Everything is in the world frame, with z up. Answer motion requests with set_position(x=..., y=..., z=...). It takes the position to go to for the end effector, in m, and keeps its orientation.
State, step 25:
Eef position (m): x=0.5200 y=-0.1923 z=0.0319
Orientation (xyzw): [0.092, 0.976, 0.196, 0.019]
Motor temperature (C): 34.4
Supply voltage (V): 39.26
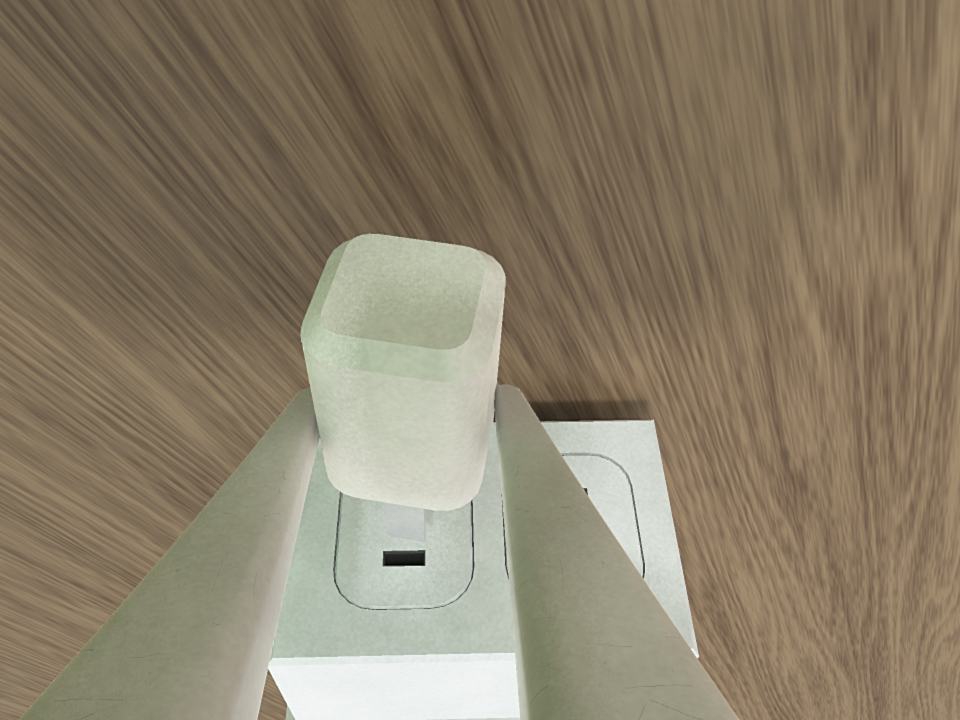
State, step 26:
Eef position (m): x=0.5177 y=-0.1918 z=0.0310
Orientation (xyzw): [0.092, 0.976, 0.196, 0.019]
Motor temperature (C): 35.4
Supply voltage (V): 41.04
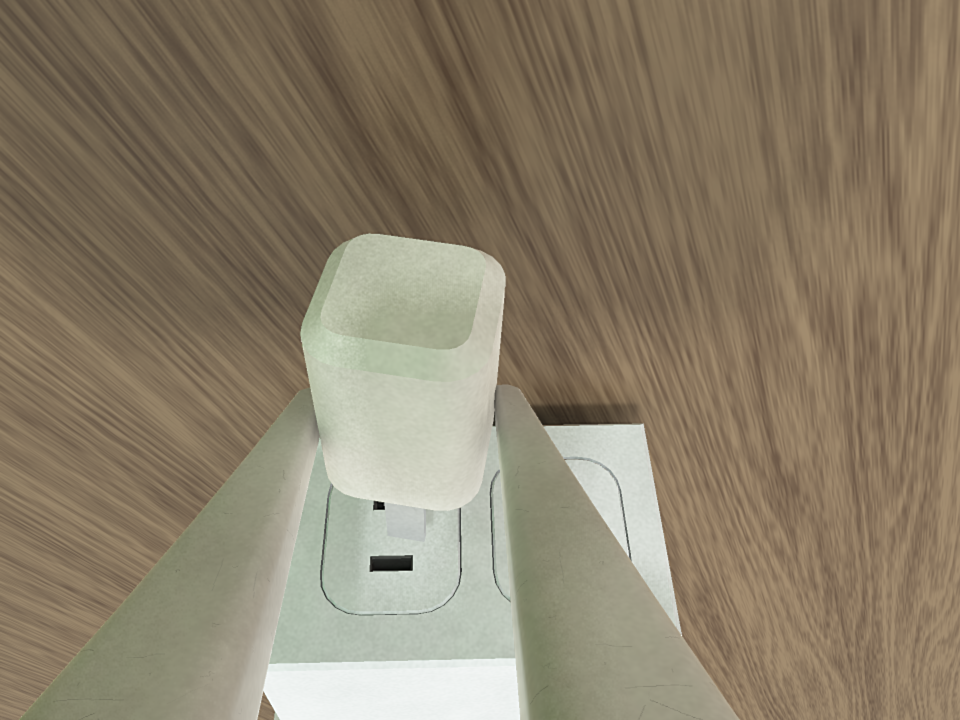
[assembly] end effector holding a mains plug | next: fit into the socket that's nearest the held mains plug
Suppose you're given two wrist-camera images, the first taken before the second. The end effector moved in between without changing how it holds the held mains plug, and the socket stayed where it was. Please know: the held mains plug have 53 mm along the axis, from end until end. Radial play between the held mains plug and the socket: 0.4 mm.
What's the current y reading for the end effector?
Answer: -0.1918 m
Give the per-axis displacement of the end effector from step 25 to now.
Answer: x=-0.0023 y=0.0005 z=-0.0009
